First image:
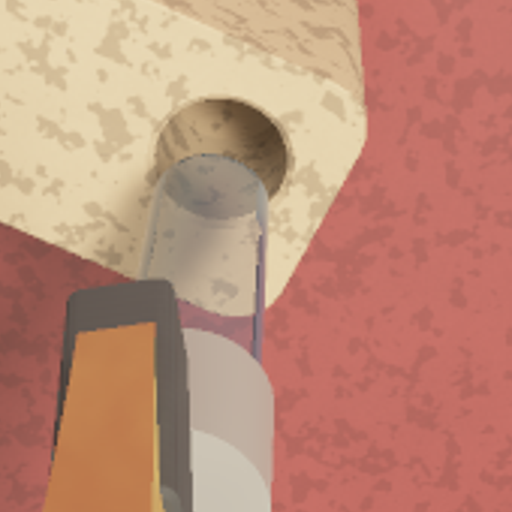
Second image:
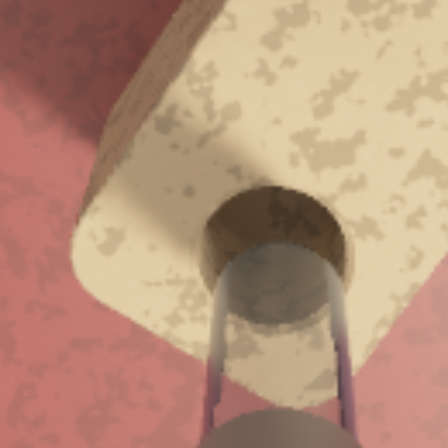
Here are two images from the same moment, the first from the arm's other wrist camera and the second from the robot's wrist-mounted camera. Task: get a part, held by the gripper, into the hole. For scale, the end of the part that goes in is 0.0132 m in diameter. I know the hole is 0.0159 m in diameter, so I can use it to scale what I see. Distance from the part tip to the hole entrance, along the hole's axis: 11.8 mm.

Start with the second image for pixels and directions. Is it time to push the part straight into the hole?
Yes. It's lined up and straight, so push it straight in.

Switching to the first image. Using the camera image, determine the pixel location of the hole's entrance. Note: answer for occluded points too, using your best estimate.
(220, 163)

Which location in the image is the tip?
(210, 203)

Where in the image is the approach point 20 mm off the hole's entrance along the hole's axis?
(210, 243)

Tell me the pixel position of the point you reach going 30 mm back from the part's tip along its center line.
(192, 346)

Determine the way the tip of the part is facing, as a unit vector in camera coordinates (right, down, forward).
[0.09, -0.45, 0.89]

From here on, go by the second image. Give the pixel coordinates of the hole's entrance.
(272, 259)

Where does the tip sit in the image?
(279, 300)

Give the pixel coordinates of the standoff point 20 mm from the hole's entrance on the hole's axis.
(271, 337)

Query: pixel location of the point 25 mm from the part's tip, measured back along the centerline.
(279, 413)

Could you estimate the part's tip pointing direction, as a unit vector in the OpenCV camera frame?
[0.00, -0.36, 0.93]

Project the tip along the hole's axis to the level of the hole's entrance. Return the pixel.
(279, 256)

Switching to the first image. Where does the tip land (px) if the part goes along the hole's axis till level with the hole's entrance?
(216, 158)
